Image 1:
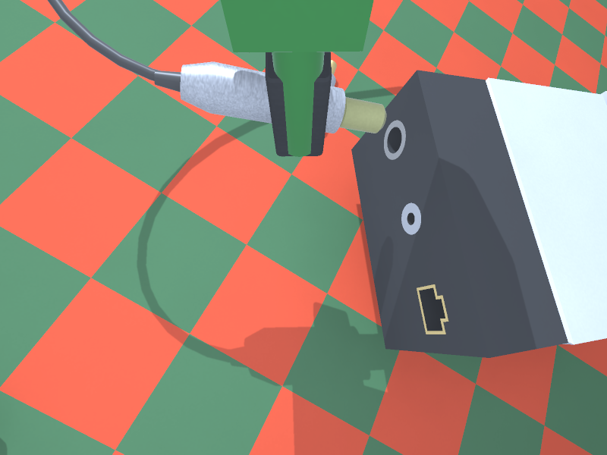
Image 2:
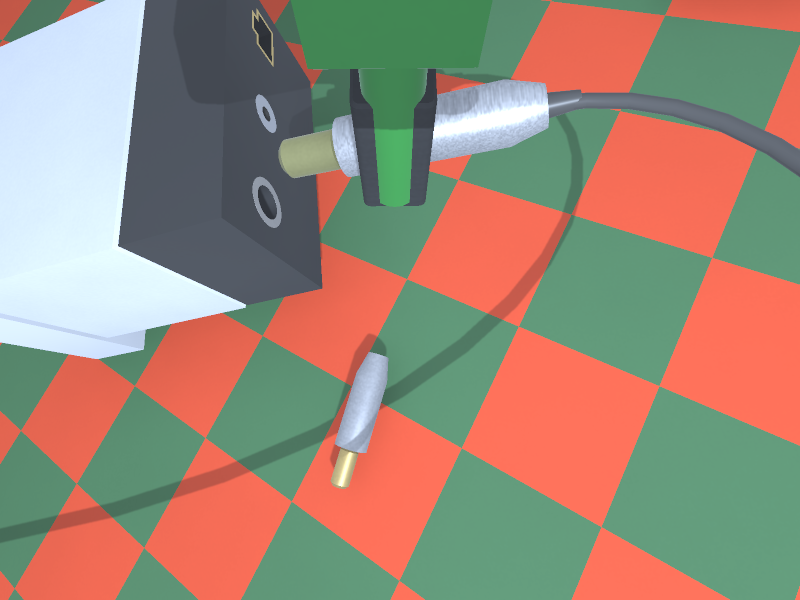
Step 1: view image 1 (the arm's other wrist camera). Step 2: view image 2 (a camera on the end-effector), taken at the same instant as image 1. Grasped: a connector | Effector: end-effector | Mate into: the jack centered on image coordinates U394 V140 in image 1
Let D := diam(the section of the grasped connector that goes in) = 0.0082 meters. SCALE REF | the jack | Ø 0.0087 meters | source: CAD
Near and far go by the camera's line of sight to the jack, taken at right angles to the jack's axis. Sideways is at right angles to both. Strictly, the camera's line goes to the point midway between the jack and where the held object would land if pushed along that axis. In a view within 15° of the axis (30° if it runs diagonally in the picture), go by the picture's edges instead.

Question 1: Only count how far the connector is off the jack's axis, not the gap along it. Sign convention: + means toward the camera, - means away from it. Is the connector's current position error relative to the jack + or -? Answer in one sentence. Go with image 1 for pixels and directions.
The error is +.
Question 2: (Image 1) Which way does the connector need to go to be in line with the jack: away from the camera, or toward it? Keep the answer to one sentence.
It needs to go away from the camera.
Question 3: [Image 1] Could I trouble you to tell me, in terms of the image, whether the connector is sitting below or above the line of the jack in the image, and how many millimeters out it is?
Above, 5.9 mm
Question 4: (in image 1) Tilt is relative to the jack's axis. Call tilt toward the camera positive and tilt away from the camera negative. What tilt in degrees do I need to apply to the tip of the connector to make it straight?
-3°
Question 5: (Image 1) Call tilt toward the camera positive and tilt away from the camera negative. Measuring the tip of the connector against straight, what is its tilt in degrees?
+3°
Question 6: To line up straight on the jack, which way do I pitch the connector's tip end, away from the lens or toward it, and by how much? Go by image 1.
Away from the lens, 3°
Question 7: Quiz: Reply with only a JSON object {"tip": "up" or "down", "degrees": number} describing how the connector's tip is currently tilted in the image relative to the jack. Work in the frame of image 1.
{"tip": "down", "degrees": 5}
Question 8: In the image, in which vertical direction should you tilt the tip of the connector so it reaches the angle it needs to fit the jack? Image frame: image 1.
Up
